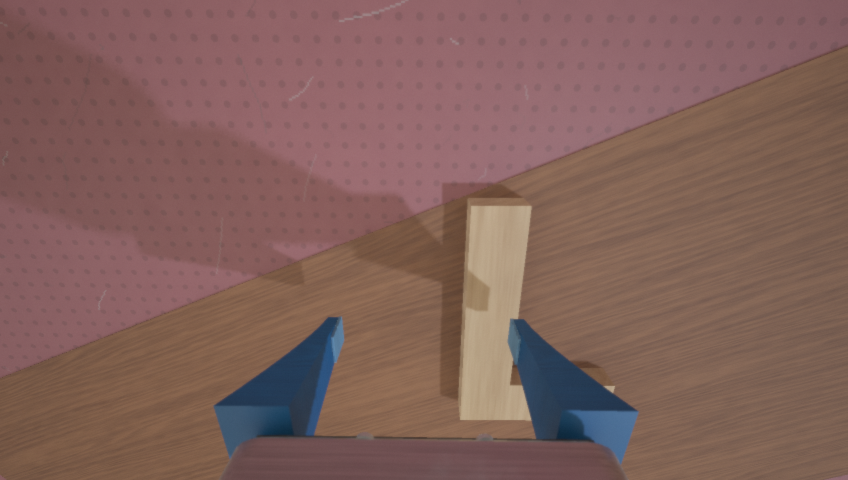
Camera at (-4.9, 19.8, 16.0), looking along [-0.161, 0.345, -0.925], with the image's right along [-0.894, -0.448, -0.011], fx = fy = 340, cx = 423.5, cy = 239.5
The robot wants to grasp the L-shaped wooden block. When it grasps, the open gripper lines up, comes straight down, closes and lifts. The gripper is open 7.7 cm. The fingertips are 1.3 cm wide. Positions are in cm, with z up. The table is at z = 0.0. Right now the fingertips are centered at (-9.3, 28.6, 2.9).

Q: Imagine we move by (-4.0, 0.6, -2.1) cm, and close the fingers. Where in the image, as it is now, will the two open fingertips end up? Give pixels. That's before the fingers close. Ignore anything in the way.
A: (416, 340) and (556, 341)

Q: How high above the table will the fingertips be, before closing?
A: 0.8 cm

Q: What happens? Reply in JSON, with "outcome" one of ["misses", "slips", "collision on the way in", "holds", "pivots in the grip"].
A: {"outcome": "holds"}

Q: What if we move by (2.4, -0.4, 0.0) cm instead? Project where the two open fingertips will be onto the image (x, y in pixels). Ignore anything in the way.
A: (297, 302) and (468, 304)
